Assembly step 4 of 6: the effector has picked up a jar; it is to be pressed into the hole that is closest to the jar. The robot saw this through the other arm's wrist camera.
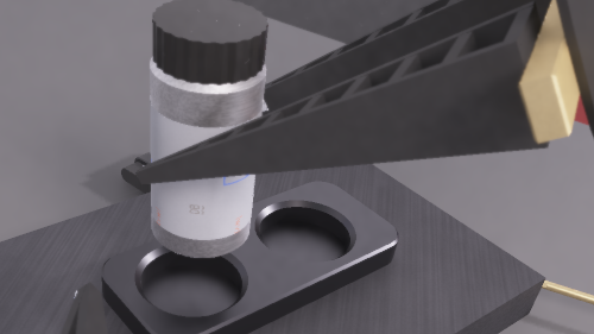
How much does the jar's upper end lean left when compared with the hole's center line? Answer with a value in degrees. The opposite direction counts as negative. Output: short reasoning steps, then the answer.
Leading end at (200, 230)
50 mm back along its center line: (206, 99)
If it were straight, that would be at (208, 98)
The difference has a component of 1.7 px left
At about 3.32 px/mm, that's 1.7 / 3.32 = 0.5 mm
Its upper end leans asin(0.5 / 50) = 1° that way, so its leading end points right
So: 1
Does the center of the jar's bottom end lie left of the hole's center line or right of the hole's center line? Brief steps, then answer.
Leading end at (200, 230), hole at (192, 277)
Gap along the axis ≈ 18.2 mm
Pushed straight in, it lands at (198, 269)
Its miss has a component of 5.9 px right
Scale that way ≈ 2.77 px/mm
Offset = 5.9 / 2.77 = 2.1 mm
So: right
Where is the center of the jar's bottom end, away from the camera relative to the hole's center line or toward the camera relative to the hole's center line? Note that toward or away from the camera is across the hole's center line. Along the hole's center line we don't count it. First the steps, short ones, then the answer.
Leading end at (200, 230), hole at (192, 277)
Gap along the axis ≈ 18.2 mm
Pushed straight in, it lands at (198, 269)
Its miss has a component of 7.6 px away from the camera
Scale that way ≈ 1.81 px/mm
Offset = 7.6 / 1.81 = 4.2 mm
So: away
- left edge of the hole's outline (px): (140, 274)
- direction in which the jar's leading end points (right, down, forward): [-0.07, 0.76, 0.65]
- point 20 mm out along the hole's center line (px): (194, 232)
